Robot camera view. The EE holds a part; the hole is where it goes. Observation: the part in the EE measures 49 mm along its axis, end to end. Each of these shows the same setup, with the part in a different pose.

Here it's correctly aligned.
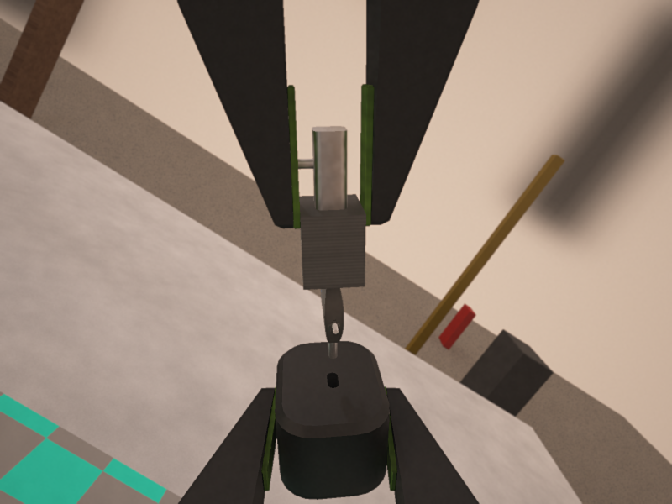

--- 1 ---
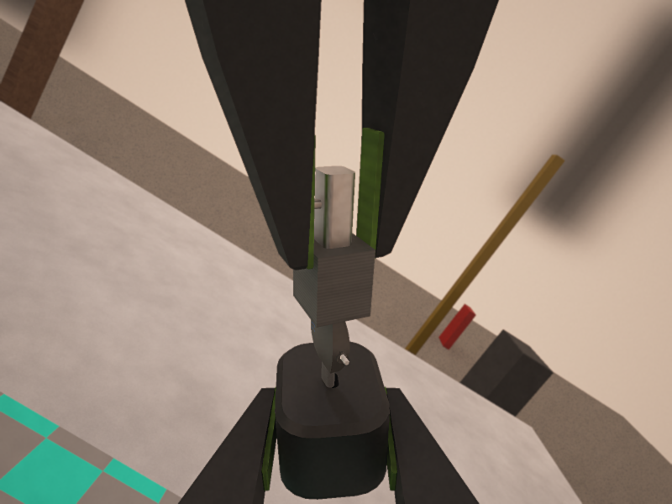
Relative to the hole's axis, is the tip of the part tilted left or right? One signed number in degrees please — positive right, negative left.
-3

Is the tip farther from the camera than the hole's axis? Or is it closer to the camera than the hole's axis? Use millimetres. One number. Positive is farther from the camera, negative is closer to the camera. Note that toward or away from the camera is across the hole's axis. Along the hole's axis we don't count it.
-0.7
